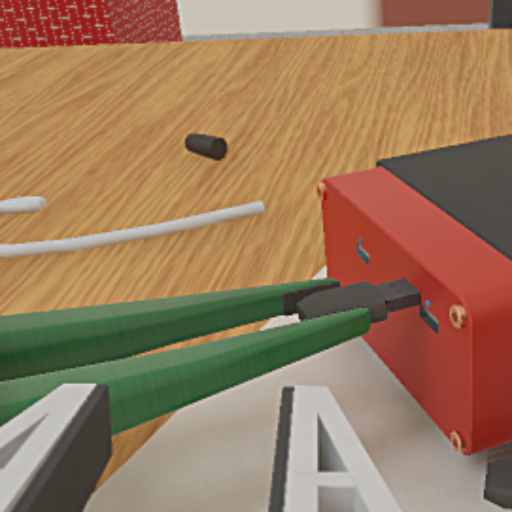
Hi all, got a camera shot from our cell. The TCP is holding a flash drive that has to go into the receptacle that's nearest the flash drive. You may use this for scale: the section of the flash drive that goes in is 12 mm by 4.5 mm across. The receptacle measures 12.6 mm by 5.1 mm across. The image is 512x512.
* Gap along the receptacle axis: 1.6 mm

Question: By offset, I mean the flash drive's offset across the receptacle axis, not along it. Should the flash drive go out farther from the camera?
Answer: No

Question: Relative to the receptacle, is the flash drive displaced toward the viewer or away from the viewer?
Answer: Away from the viewer
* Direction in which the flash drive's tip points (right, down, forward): [0.94, -0.23, 0.26]
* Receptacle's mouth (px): x=428, y=318
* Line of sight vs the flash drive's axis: 69.8 degrees
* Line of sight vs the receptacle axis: 67.8 degrees
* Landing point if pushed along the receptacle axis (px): x=417, y=289
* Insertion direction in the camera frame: [0.93, -0.23, 0.29]

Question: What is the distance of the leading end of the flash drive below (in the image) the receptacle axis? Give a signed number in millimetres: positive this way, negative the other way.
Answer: -9.4

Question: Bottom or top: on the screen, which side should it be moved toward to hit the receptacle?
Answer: bottom

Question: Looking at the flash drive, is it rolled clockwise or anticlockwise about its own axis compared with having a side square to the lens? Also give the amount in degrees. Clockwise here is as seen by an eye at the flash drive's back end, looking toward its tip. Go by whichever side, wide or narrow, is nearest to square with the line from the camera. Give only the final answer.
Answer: 27.1 degrees clockwise
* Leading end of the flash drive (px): x=413, y=291
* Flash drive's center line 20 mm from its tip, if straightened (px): x=353, y=305
